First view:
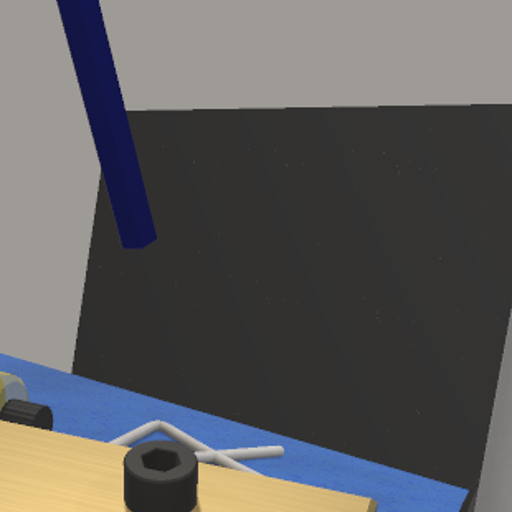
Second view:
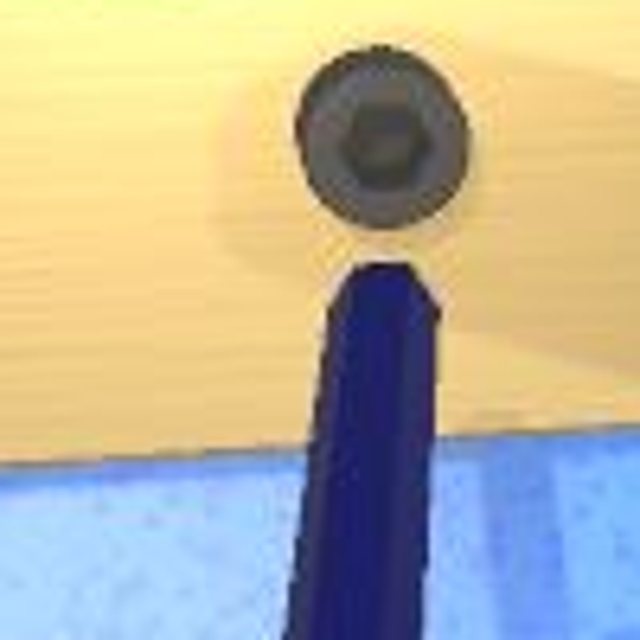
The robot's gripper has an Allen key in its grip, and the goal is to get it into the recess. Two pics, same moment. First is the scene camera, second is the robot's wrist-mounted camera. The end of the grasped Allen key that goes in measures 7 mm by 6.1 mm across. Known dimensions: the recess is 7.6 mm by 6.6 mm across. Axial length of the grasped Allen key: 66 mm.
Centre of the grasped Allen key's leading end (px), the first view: (138, 240)
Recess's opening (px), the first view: (160, 459)
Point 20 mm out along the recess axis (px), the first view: (160, 364)
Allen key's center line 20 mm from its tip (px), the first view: (112, 138)
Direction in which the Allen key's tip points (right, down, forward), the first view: [0.22, 0.84, 0.50]
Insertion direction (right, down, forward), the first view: [0.01, 0.93, 0.38]
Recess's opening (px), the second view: (386, 148)
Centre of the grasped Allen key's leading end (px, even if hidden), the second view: (384, 303)
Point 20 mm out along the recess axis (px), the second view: (411, 208)
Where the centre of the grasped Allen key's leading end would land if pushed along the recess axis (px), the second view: (336, 152)
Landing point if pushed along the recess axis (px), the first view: (140, 455)

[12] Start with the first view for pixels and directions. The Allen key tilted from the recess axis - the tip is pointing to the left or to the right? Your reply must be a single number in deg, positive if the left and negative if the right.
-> -11.9

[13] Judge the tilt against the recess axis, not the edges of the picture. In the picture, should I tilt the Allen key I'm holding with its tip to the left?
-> Yes

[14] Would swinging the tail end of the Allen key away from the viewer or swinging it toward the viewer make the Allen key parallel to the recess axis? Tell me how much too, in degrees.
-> 8.9° away

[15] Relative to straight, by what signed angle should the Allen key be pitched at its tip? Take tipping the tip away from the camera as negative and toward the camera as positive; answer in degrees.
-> +8.9°

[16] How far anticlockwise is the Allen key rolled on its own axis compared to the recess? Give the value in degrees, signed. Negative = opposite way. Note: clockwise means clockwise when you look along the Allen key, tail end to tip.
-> 0.0

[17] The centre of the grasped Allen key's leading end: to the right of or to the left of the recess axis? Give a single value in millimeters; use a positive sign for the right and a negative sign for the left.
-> -4

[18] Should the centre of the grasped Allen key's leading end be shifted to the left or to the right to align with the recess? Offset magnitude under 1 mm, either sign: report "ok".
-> Right
